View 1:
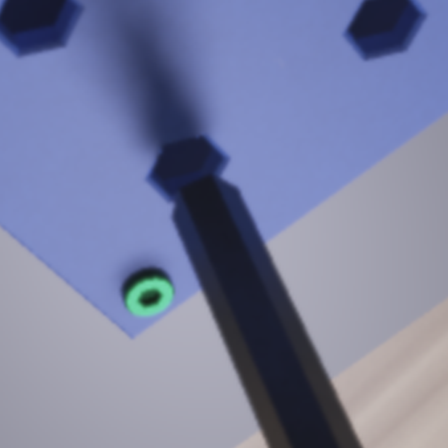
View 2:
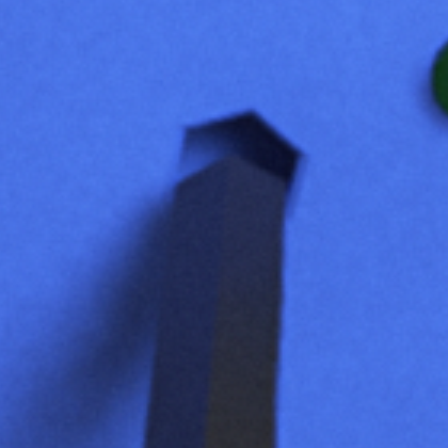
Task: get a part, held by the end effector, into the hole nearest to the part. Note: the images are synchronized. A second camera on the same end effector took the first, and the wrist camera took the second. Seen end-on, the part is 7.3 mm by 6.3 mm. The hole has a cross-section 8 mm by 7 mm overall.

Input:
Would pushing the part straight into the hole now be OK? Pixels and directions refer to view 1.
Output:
No. Turn the part 14° clockwise, as seen from its back end. Then push it straight in.
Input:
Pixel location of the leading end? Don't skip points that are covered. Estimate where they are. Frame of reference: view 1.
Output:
[203, 199]
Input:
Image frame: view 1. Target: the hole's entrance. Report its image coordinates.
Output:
[187, 168]
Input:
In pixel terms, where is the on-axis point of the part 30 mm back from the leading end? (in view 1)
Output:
[305, 427]
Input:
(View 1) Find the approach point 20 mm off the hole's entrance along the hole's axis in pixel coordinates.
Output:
[249, 306]
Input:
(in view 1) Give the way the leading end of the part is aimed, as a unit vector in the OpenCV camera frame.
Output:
[-0.28, -0.53, 0.80]
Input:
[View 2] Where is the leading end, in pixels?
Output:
[231, 207]
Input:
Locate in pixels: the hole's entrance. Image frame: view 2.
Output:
[235, 176]
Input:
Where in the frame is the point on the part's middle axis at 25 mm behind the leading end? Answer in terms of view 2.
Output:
[212, 438]
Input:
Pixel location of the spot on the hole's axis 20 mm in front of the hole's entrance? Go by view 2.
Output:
[221, 346]
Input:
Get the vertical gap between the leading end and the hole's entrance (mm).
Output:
4.6 mm
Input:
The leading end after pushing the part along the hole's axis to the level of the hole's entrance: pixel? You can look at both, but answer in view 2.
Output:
[234, 171]
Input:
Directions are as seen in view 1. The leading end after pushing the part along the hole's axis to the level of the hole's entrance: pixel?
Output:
[190, 169]
